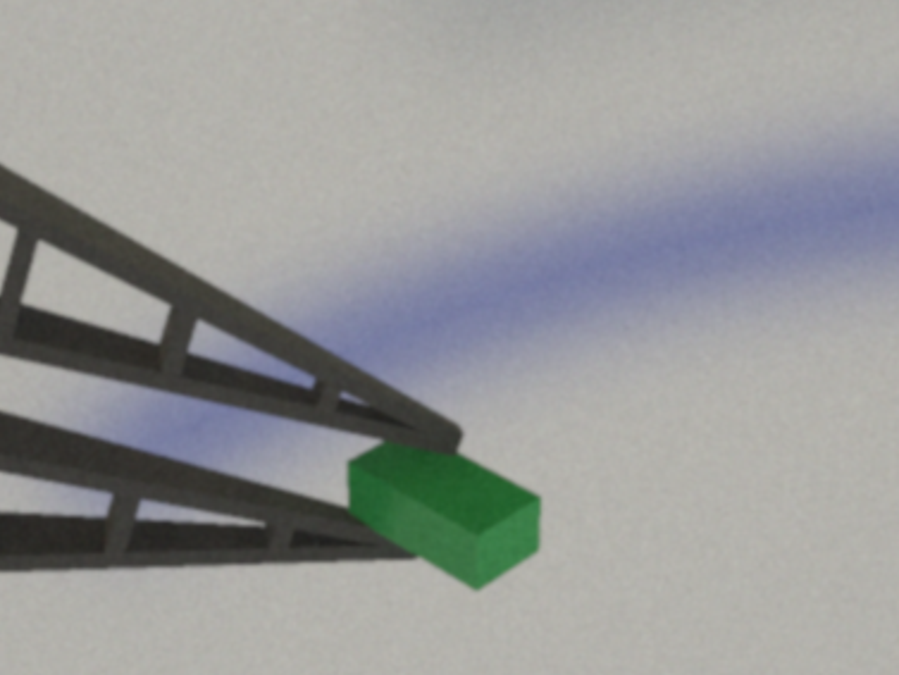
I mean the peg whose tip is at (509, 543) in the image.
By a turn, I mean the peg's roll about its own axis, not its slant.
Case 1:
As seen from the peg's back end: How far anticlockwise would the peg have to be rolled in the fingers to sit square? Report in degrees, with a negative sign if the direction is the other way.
23
